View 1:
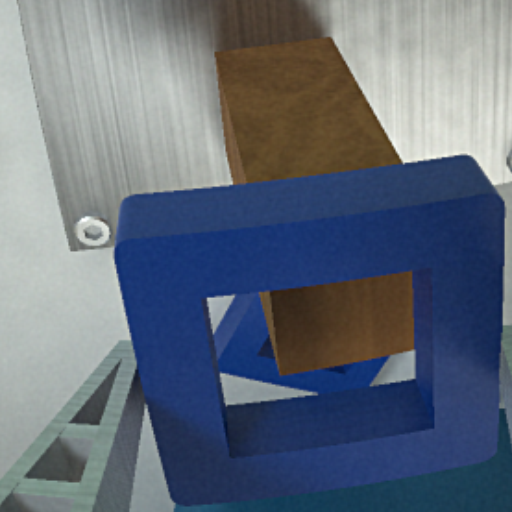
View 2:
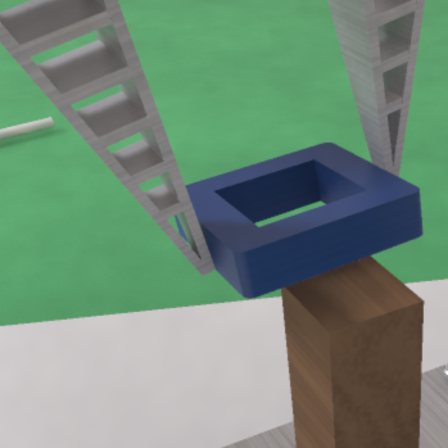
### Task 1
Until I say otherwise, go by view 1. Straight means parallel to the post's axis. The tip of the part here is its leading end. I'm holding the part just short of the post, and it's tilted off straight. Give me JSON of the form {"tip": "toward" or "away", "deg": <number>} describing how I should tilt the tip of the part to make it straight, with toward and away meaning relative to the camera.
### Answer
{"tip": "toward", "deg": 6}
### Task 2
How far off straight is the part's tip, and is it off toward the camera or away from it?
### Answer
6°, away from the camera
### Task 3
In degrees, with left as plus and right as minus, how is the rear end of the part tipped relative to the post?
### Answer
+3°
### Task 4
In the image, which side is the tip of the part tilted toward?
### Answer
Right
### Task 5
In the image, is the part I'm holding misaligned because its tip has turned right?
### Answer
Yes
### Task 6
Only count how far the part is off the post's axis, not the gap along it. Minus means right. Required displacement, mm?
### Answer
-5.1 mm
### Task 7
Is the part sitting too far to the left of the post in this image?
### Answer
Yes
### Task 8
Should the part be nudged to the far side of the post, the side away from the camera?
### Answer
Yes
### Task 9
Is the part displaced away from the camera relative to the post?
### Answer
No
